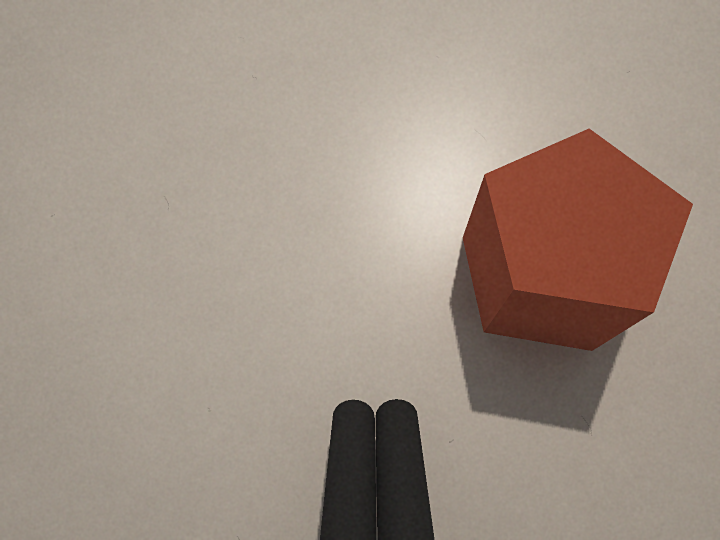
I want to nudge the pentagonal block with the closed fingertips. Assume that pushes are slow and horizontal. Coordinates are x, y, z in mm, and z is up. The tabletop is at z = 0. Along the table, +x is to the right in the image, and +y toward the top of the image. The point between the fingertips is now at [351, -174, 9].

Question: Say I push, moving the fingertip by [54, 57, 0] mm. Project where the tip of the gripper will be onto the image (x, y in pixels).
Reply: [533, 243]

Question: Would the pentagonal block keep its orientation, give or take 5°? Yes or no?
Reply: No
